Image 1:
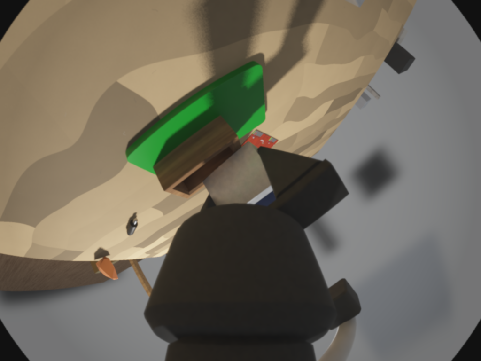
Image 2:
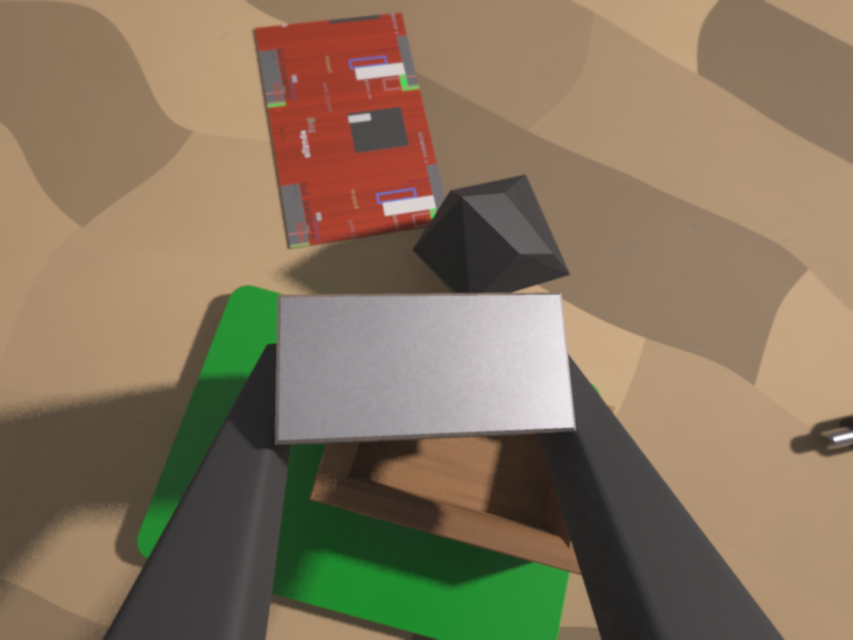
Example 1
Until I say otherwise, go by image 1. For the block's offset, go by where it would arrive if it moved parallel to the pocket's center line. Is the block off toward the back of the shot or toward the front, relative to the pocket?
Toward the back
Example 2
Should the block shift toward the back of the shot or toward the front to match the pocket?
Toward the front
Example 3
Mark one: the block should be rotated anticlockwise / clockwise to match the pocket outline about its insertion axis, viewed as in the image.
clockwise
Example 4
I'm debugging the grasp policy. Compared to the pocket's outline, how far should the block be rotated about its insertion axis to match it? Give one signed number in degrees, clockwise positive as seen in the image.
18°
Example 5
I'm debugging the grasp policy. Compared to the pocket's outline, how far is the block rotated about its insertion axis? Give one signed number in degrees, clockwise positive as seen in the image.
-18°
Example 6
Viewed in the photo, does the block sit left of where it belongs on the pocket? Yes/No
No
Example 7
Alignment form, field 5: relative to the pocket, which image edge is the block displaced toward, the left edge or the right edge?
Right edge
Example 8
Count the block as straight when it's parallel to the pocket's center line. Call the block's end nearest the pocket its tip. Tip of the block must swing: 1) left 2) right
1
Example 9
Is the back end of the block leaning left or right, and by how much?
Left, 2°
